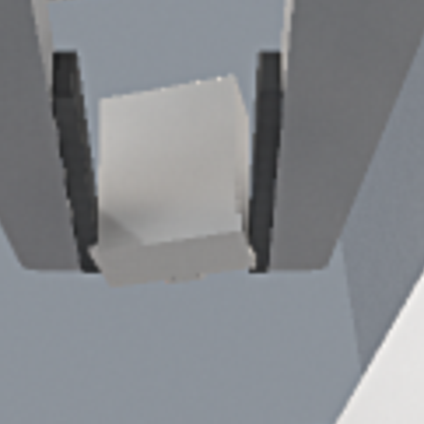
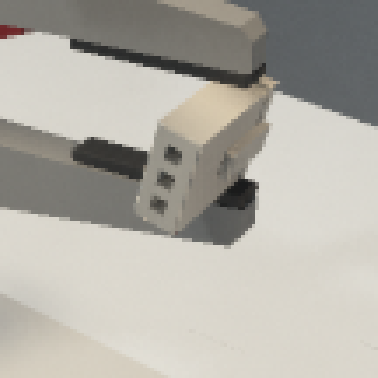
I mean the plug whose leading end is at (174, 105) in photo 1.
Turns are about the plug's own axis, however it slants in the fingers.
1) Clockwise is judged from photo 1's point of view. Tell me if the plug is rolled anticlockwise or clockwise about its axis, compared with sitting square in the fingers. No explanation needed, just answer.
Anticlockwise
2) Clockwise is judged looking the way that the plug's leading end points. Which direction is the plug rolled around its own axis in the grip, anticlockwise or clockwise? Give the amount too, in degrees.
14 degrees anticlockwise
